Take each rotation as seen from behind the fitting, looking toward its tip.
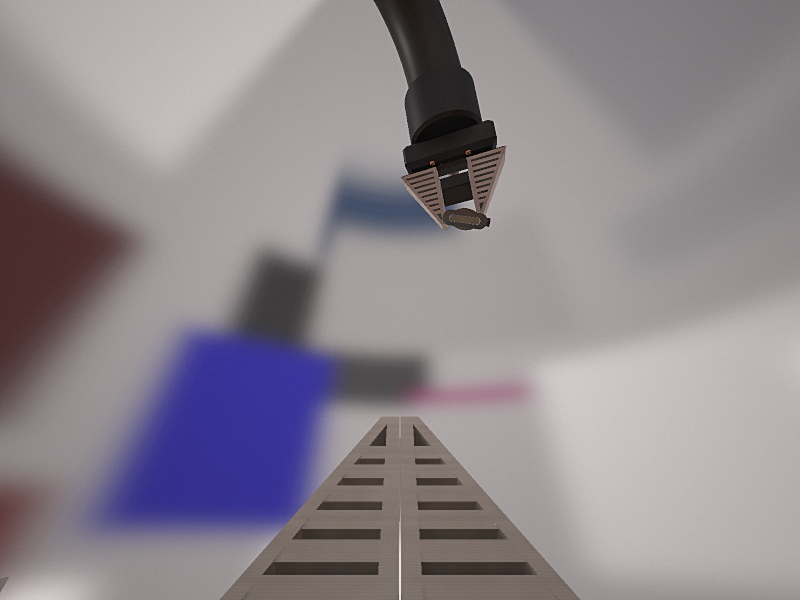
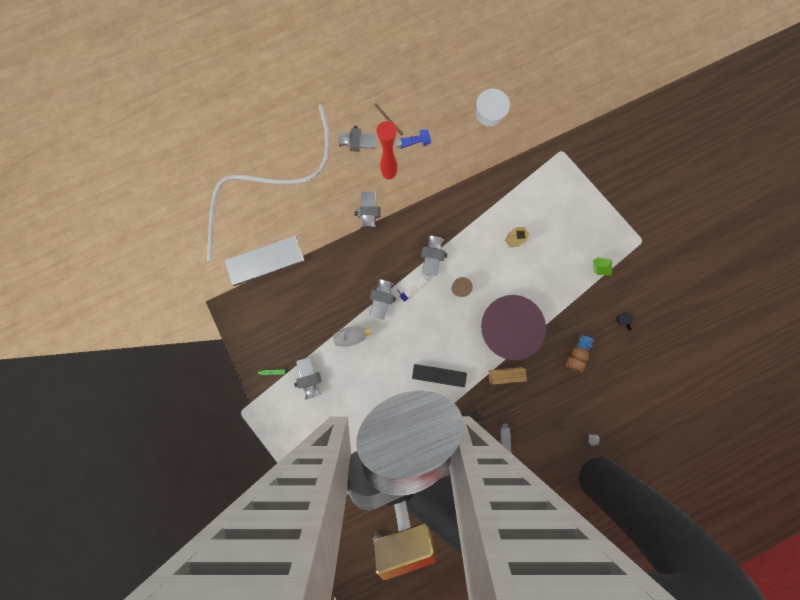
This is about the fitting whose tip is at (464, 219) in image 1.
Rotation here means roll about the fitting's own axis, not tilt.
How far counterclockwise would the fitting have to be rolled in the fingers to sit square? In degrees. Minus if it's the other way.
-21
